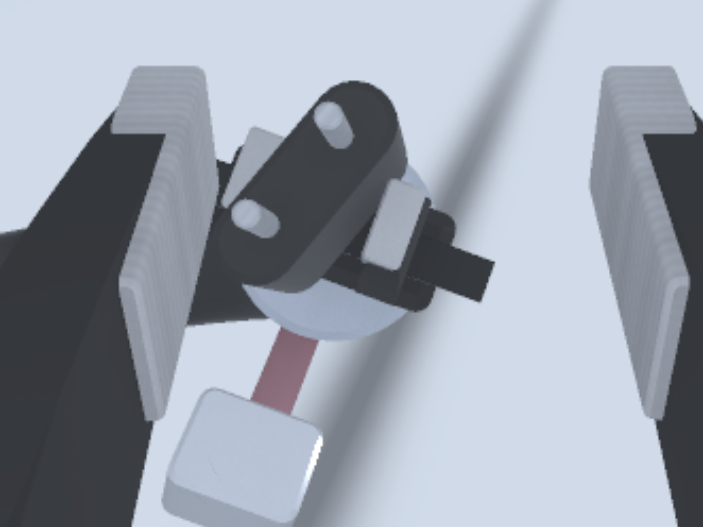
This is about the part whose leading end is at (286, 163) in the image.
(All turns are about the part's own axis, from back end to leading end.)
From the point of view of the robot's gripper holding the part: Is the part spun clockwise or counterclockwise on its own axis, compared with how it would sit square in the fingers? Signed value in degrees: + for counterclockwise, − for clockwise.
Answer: 19

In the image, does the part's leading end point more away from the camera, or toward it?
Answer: Toward

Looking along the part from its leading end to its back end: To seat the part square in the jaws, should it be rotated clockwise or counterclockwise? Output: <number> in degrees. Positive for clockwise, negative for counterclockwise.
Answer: -19
